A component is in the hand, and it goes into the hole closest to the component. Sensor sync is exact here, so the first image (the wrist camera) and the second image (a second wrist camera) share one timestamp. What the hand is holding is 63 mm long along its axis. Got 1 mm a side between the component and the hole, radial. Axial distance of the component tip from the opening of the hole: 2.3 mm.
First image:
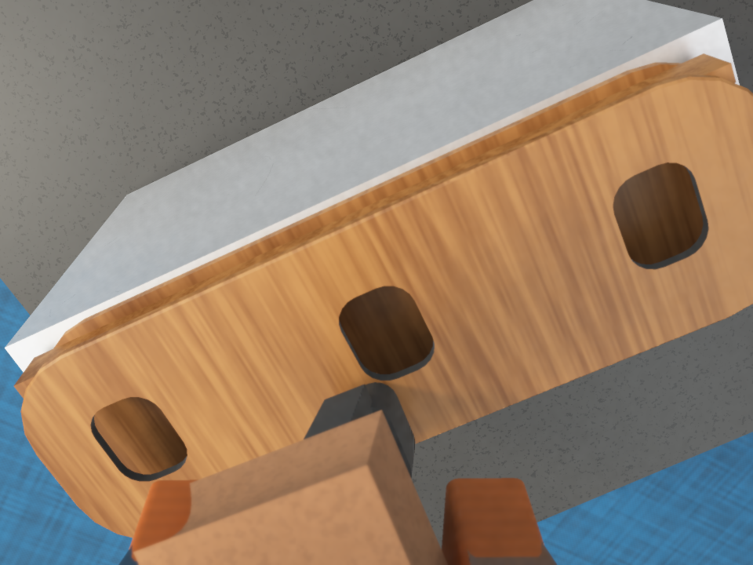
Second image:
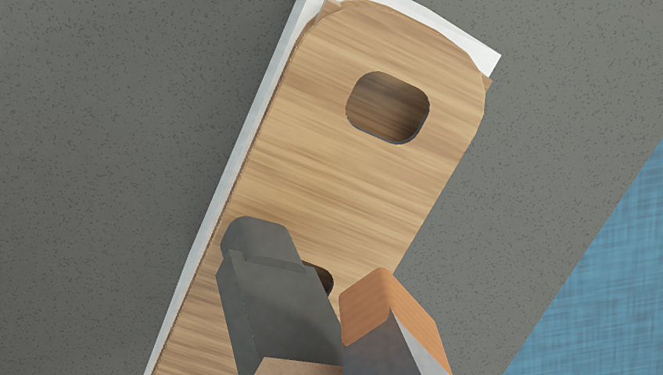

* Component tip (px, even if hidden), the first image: (375, 425)
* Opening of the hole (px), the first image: (387, 334)
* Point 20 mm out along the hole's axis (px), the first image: (395, 403)
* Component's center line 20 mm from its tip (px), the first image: (363, 470)
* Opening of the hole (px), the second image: (296, 283)
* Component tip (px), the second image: (254, 238)
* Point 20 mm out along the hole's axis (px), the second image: (294, 340)
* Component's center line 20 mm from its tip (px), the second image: (276, 300)
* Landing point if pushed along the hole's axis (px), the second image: (255, 233)
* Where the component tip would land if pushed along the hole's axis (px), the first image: (375, 417)

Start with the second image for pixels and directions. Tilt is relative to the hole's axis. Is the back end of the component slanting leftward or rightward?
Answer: It slants rightward.

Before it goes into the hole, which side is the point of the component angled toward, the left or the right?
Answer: It's angled toward the left.

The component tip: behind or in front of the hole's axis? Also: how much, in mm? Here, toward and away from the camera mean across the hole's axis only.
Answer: 12.1 mm in front

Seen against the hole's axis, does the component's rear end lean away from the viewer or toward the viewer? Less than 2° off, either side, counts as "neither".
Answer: Away

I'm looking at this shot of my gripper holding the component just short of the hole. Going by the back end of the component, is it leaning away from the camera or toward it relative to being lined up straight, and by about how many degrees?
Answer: Away from the camera, 6°

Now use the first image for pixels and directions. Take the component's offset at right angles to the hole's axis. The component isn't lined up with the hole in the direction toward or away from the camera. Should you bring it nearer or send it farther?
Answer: Nearer

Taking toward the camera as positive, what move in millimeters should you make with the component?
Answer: 15.6 mm

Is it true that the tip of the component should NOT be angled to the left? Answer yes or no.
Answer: no

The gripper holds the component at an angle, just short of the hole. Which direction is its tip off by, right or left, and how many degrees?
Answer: Right, 6 degrees
